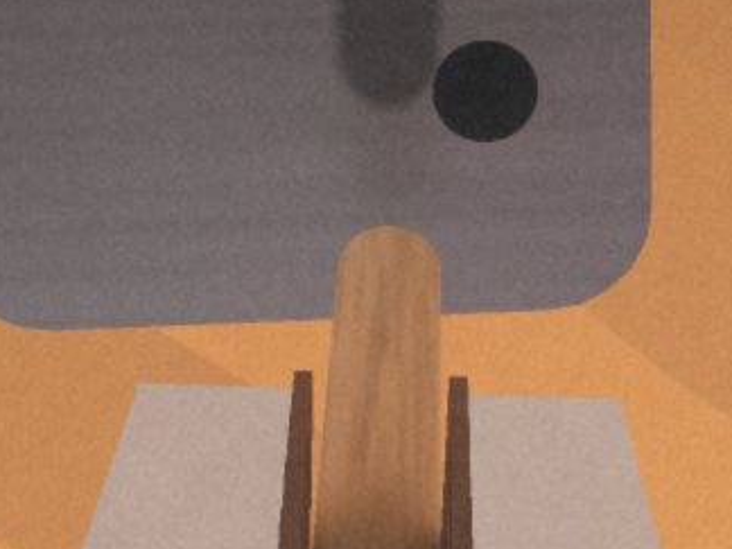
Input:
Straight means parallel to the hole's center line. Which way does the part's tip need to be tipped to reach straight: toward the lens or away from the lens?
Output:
Away from the lens, by 3°.

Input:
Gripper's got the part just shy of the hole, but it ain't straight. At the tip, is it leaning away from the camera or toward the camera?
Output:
Toward

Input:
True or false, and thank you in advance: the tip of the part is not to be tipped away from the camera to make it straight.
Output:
False

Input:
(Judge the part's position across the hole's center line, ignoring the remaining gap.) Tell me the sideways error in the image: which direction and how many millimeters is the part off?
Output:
Left, 5 mm

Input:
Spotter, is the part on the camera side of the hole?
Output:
No

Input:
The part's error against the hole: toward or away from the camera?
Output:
Away
